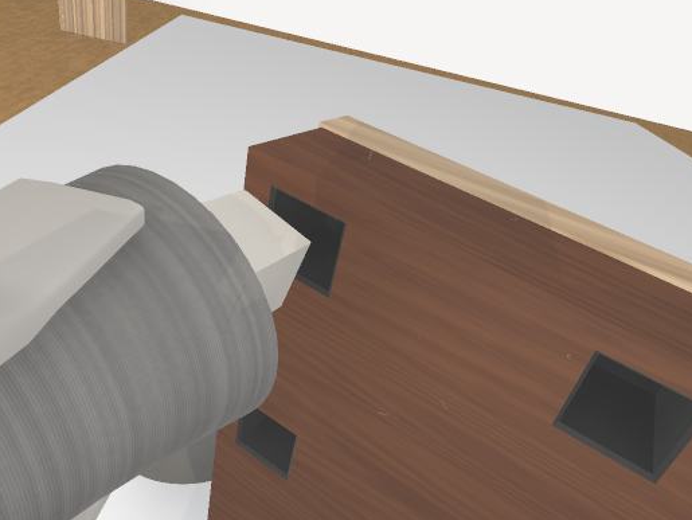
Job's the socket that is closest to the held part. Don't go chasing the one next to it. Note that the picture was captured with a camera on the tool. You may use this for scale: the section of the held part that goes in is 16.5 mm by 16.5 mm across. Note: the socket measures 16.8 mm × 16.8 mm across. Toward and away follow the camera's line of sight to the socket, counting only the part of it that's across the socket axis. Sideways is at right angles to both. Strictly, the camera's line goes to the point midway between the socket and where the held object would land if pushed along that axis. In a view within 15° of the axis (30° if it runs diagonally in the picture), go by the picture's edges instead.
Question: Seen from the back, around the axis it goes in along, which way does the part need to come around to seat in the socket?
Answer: Counterclockwise
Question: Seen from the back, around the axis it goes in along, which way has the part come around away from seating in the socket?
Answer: Clockwise
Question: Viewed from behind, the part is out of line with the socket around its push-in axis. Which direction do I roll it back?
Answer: Counterclockwise
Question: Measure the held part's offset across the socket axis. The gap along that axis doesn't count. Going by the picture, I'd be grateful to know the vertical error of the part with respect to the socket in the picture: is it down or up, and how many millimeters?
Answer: Up, 2.3 mm
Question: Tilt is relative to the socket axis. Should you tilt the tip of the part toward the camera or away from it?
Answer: toward
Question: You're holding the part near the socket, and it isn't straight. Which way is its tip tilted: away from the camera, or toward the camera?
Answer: away
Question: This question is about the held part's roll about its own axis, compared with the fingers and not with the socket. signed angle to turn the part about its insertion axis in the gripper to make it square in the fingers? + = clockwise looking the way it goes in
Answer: -12°
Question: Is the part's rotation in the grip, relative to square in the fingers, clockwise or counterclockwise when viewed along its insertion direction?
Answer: Clockwise
